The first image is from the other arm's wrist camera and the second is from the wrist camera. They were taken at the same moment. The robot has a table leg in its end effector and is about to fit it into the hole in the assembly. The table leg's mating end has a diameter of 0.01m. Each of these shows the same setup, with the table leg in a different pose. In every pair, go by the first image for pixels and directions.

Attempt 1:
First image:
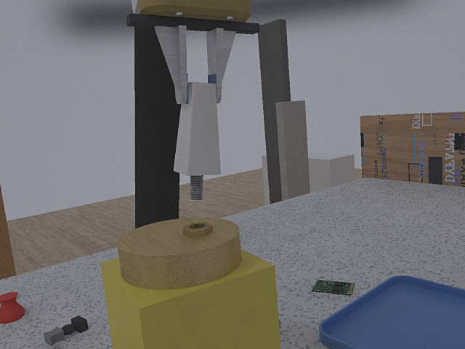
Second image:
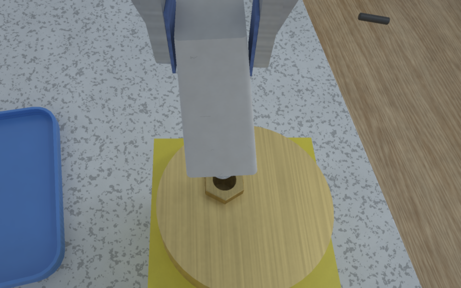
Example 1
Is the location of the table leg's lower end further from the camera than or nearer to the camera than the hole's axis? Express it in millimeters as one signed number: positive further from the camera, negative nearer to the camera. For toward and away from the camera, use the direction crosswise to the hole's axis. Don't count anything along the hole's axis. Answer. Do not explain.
3.7
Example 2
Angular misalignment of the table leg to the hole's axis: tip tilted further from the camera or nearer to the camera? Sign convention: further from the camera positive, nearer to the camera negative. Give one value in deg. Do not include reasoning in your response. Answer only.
0
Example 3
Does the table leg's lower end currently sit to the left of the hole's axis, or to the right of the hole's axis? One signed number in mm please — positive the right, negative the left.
1.0
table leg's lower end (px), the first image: [196, 199]
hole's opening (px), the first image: [197, 226]
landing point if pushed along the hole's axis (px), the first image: [198, 224]

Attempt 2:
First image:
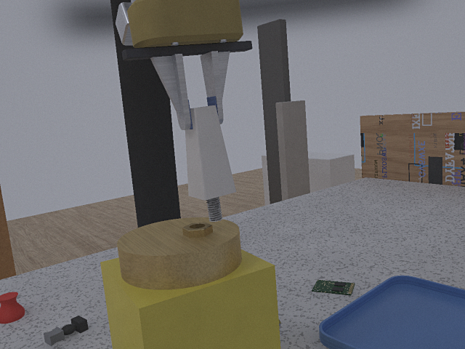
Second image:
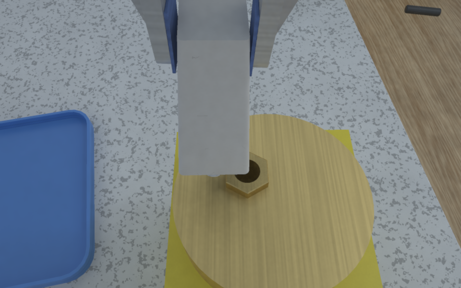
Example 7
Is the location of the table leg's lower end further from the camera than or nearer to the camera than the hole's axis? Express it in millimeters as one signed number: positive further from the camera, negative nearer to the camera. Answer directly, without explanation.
5.1
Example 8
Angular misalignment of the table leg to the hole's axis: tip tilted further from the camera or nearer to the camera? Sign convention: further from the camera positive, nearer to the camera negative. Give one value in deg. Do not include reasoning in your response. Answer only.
1
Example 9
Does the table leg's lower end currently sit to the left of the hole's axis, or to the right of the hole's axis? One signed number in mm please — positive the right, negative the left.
13.7
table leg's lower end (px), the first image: [215, 220]
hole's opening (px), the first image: [197, 226]
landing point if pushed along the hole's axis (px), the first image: [216, 222]

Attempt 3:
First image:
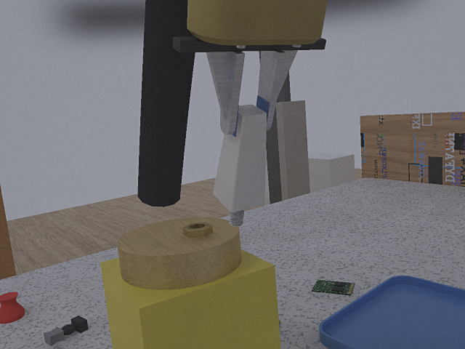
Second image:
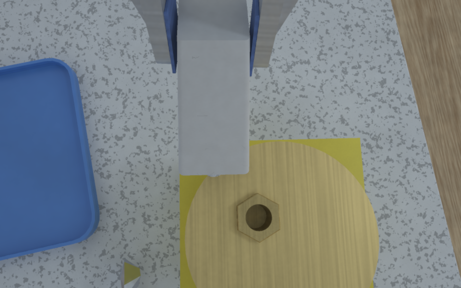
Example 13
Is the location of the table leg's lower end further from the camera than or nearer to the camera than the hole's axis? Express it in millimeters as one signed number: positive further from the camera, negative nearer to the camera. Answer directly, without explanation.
-11.2
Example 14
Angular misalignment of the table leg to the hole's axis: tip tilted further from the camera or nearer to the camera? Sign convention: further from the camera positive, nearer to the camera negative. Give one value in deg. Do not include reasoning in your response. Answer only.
20
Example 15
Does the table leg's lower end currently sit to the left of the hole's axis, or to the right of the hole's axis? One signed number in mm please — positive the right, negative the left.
26.9
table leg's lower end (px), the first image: [235, 222]
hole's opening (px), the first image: [197, 226]
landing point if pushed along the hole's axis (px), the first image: [236, 226]
